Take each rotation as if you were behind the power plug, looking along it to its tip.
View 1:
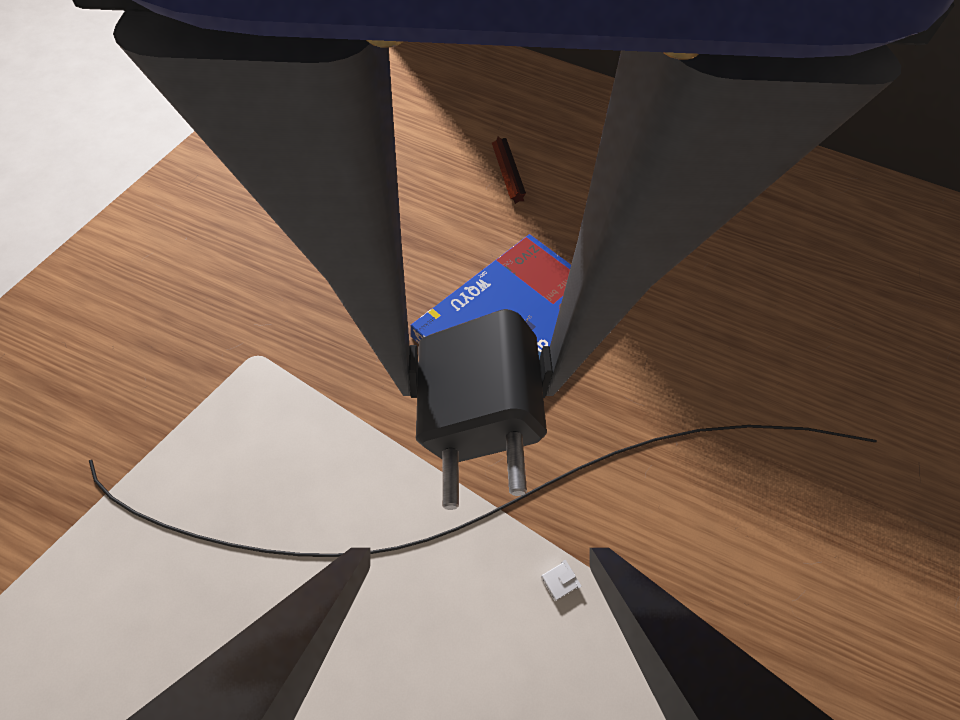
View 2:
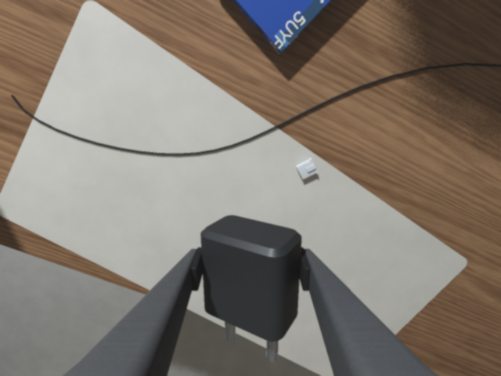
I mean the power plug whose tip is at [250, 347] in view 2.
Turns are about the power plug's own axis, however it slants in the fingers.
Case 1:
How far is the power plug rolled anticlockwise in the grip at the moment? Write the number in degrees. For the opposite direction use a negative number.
-31
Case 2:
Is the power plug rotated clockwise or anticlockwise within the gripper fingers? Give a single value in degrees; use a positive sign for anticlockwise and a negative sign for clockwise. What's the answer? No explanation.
-31
